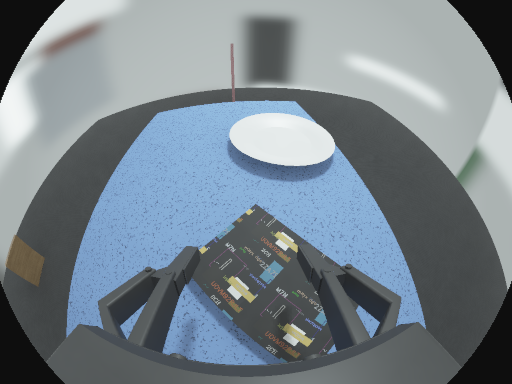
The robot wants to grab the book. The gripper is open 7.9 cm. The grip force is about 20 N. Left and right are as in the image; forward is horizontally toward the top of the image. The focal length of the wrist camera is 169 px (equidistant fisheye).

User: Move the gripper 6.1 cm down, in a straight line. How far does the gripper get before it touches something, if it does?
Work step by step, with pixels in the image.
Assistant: Path of the gripper's tip: (248, 254) to (249, 273)
Height above the table: 7.6 cm to 1.4 cm
After 5.1 cm, a finger hits the book at (204, 274).
Answer: About 5.1 cm

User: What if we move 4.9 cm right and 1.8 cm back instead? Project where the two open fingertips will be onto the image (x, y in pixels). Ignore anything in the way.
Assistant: (260, 277) and (353, 265)
